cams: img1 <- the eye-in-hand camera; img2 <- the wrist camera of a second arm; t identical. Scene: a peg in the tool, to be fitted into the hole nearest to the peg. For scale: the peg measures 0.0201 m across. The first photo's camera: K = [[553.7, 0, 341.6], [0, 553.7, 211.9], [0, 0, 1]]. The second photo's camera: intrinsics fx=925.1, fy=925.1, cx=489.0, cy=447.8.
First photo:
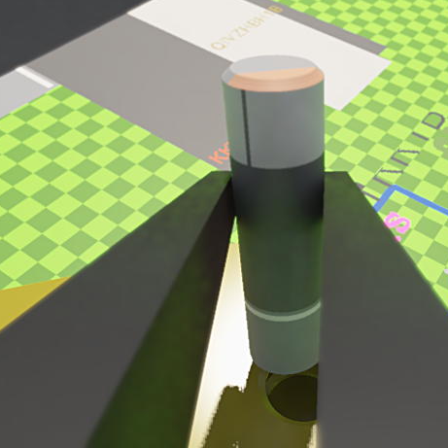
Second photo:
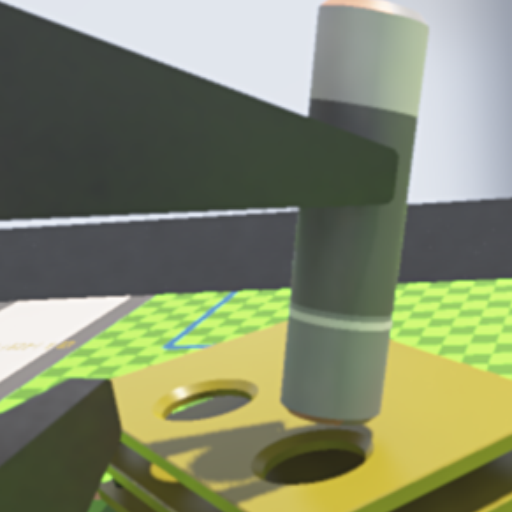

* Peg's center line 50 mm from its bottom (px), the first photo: (279, 183)
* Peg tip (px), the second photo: (329, 413)
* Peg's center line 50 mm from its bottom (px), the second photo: (358, 157)
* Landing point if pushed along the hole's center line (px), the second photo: (334, 439)
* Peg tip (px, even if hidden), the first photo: (287, 350)

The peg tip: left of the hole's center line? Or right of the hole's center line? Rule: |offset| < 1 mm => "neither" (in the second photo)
Right
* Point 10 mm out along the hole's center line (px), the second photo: (304, 409)
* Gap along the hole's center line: 5.7 mm

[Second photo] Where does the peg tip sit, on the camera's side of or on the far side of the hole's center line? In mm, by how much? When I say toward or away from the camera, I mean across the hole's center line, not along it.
Far side, 5.7 mm

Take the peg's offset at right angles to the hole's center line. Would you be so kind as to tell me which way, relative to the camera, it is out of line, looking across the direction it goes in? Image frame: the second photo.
Away from the camera
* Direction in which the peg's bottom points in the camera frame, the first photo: [-0.01, 0.86, 0.51]
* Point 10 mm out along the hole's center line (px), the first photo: (305, 363)
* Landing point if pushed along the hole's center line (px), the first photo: (287, 360)

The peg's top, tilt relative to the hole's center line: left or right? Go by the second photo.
Right
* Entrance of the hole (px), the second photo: (313, 455)

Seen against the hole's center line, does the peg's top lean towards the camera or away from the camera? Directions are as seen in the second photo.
Away

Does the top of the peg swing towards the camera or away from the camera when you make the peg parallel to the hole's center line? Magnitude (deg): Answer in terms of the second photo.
Towards, 7 degrees
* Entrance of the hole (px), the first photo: (304, 380)
